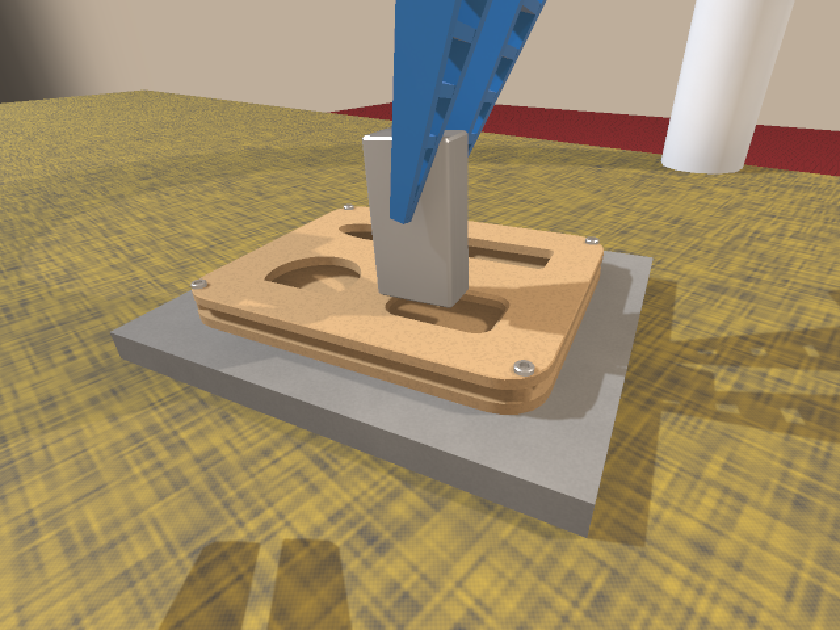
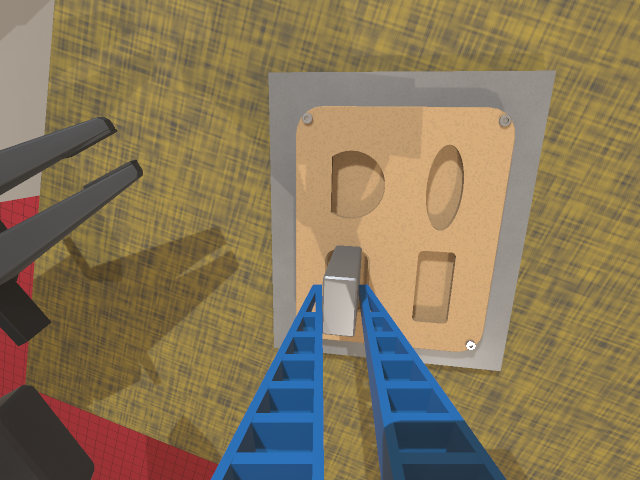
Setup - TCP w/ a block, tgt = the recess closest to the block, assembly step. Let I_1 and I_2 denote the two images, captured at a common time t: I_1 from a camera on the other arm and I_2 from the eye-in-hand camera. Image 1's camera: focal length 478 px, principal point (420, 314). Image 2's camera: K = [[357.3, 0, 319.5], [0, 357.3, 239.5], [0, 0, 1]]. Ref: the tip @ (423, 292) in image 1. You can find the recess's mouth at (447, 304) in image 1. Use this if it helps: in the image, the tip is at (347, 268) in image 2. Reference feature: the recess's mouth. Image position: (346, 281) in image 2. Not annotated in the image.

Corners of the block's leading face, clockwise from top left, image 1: (380, 294), (399, 278), (466, 290), (450, 308)
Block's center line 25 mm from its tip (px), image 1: (418, 211)
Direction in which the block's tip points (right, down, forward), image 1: [0.05, 0.87, 0.50]
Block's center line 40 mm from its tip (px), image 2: (340, 301)
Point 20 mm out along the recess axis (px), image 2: (343, 298)
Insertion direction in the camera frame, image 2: [0.15, -0.27, 0.95]
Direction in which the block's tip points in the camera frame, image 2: [0.15, -0.25, 0.96]
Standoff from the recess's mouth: 2.3 mm
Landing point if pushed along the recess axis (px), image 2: (347, 267)
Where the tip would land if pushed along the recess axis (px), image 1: (423, 299)
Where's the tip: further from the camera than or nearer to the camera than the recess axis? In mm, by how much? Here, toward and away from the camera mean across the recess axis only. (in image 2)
Nearer, 7.9 mm
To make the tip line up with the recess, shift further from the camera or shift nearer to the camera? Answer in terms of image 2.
Further
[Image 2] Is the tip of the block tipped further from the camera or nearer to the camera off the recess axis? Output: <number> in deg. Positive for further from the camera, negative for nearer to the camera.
1
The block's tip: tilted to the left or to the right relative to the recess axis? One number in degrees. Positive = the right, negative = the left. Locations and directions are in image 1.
1
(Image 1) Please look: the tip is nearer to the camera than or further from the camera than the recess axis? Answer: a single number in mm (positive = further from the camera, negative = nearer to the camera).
3.8
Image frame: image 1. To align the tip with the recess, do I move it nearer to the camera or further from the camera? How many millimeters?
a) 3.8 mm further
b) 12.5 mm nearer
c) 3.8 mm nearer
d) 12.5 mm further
c
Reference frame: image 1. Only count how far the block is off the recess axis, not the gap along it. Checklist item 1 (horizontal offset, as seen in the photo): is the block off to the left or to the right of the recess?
Left
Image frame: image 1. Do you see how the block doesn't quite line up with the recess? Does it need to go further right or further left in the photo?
It needs to go further right.
